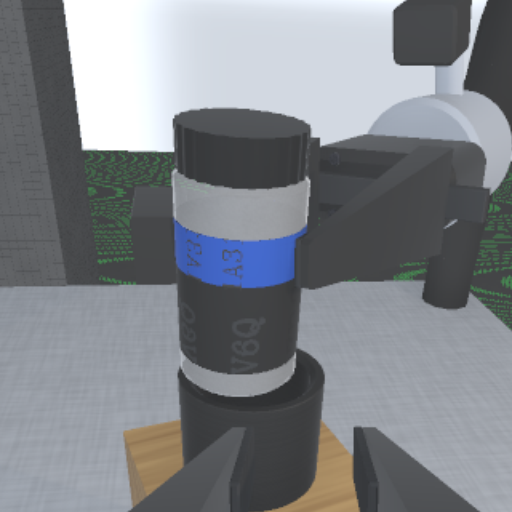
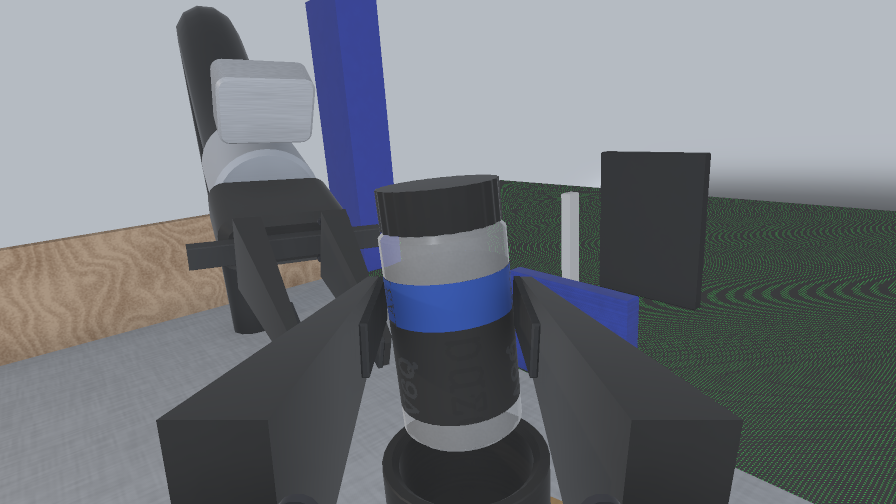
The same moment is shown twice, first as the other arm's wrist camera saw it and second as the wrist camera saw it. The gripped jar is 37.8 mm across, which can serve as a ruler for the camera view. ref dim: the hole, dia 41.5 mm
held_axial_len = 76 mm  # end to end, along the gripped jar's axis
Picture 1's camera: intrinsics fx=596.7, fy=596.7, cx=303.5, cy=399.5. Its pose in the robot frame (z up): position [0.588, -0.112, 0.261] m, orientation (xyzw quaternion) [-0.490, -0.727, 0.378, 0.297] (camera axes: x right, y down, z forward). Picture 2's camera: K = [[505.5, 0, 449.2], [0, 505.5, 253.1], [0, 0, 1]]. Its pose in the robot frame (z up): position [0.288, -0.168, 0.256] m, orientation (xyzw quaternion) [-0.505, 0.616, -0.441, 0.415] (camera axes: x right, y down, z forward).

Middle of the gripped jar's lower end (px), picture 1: (238, 367)
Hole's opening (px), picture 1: (252, 371)
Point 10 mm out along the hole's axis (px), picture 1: (252, 346)
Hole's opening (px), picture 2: (465, 452)
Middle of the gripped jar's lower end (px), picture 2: (463, 419)
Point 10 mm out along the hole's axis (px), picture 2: (463, 423)
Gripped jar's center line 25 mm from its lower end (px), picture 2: (455, 347)
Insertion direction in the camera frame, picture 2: [0.07, 0.96, 0.27]
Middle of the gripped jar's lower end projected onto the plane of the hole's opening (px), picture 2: (464, 434)
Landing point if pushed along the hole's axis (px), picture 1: (238, 382)
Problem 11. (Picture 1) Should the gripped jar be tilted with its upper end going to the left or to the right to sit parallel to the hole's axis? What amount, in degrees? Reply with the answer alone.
Left, 1°
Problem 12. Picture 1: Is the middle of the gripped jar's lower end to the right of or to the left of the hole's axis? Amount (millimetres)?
Left, 4.7 mm
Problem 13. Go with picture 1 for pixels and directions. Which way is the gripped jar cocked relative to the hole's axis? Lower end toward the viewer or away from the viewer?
Away
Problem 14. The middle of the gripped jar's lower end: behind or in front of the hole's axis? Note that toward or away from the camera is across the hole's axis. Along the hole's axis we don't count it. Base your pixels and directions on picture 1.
In front
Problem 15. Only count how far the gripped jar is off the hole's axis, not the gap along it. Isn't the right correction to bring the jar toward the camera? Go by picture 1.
No
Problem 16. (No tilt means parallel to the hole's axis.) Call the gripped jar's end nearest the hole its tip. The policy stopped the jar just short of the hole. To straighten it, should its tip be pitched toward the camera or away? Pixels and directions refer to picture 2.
Its tip should be pitched away from the camera.
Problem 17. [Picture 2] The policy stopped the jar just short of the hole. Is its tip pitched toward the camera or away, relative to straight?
Its tip is pitched toward the camera.
